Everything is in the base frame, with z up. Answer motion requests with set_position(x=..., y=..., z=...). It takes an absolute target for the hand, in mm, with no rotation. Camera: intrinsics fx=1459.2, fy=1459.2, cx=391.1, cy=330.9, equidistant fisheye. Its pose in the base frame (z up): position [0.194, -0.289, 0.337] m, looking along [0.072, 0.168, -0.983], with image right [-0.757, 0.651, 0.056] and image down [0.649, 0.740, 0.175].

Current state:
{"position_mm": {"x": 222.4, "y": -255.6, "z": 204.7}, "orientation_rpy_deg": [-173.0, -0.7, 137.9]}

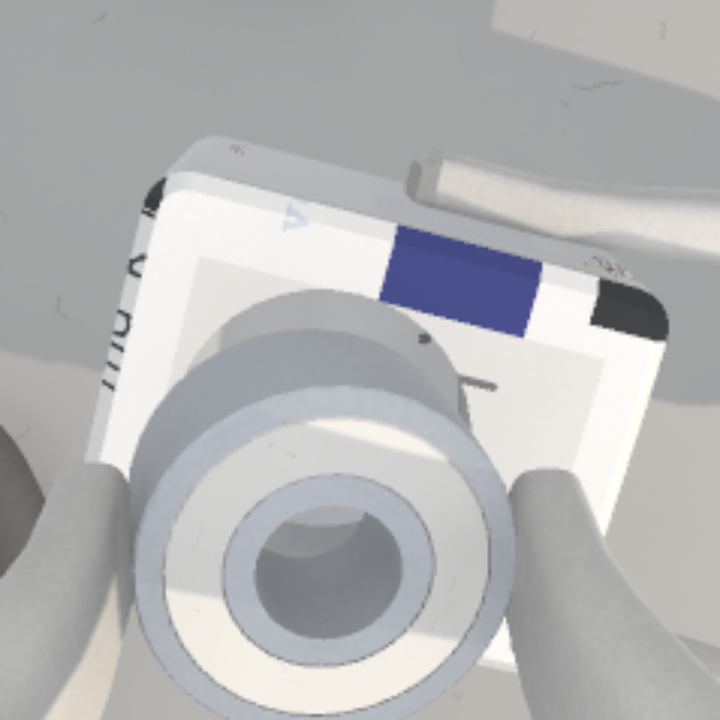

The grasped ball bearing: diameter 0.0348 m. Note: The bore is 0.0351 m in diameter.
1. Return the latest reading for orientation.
[-173.0, -0.7, 137.9]
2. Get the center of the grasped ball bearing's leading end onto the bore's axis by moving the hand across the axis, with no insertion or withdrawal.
set_position(x=222.2, y=-253.2, z=204.6)
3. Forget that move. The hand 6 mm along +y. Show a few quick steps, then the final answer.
Now at {"x": 222.4, "y": -255.6, "z": 204.7}
Move by {"x": 0.0, "y": 6.0, "z": 0.0}
x: 222.4 + 0.0 = 222.4
y: -255.6 + 6.0 = -249.6
z: 204.7 + 0.0 = 204.7
Answer: set_position(x=222.4, y=-249.6, z=204.7)
